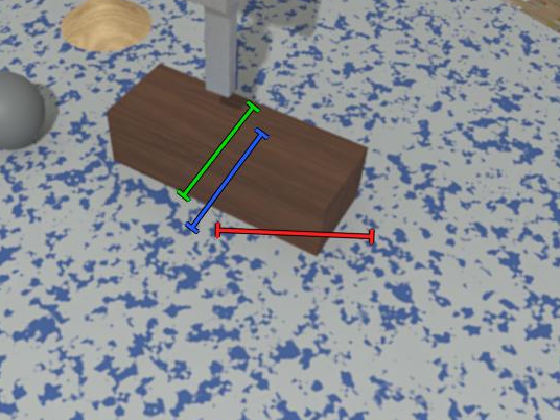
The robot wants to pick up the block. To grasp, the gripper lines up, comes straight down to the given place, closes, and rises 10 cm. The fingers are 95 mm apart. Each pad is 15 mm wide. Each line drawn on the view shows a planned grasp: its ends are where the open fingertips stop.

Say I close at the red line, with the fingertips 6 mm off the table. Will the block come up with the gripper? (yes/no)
no
